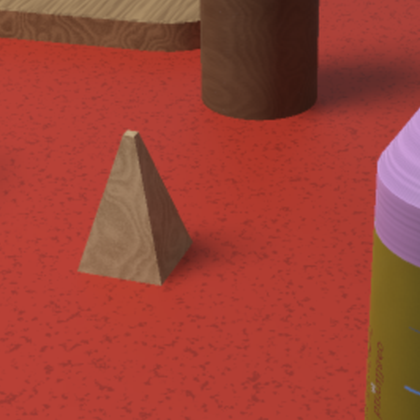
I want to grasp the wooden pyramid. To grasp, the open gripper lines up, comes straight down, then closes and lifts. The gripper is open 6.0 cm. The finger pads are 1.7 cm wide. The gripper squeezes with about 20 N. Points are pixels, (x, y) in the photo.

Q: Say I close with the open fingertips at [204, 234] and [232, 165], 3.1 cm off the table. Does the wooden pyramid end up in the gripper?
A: No.
